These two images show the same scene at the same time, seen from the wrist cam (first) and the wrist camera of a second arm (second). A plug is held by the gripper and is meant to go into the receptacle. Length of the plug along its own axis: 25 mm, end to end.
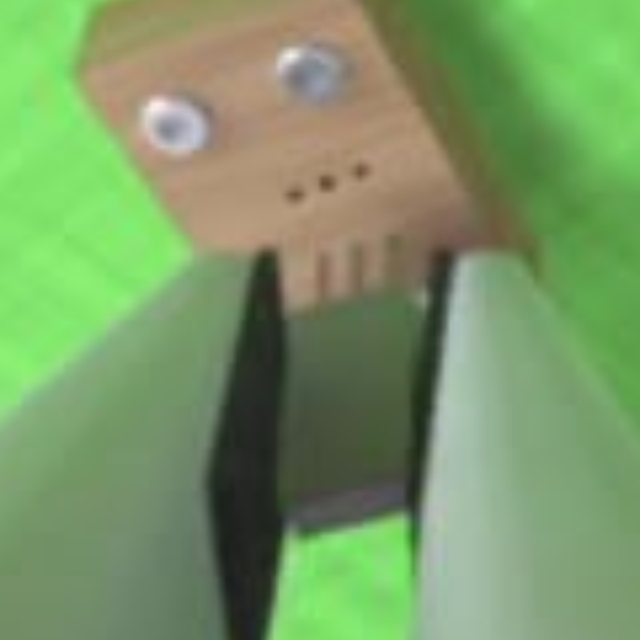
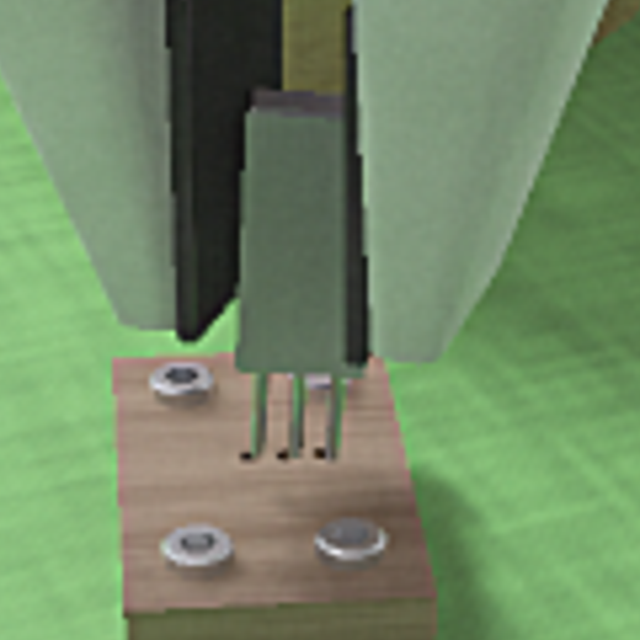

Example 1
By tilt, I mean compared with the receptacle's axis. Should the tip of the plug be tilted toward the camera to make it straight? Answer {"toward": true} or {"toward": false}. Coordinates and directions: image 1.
{"toward": true}

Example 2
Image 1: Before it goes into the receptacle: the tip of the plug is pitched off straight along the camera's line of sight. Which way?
Away from the lens

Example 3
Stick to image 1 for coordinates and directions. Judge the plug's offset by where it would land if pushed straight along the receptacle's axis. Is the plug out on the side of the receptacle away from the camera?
Yes

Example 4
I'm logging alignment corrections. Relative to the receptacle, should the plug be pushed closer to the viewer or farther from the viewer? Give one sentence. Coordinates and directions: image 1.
It should be pushed closer to the viewer.

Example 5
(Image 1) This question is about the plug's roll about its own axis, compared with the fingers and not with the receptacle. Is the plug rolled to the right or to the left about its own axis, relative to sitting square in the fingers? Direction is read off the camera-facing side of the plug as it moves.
Left

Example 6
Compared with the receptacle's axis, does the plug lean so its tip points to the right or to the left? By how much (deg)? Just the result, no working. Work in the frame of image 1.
3 degrees left

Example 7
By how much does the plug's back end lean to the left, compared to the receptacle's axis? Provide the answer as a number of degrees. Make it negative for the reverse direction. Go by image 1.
-3
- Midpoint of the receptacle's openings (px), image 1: (329, 185)
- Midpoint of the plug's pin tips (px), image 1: (357, 246)
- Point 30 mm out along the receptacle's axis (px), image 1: (295, 505)
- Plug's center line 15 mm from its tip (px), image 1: (355, 392)
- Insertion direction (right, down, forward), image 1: [-0.01, -0.67, 0.74]
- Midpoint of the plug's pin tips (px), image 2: (294, 455)
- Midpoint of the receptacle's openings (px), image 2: (285, 454)
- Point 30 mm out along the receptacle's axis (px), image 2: (284, 41)
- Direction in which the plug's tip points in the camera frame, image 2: [-0.05, 0.79, 0.61]
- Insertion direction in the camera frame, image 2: [0.01, 0.79, 0.62]
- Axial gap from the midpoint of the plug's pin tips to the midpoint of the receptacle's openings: 2 mm
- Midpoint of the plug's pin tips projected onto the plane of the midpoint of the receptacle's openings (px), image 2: (294, 485)
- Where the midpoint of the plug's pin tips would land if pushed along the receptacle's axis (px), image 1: (359, 225)

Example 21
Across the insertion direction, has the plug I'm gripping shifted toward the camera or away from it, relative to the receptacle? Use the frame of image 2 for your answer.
It has shifted toward the camera.

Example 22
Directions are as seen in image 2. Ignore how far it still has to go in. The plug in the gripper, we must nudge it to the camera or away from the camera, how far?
Away from the camera, 4 mm.
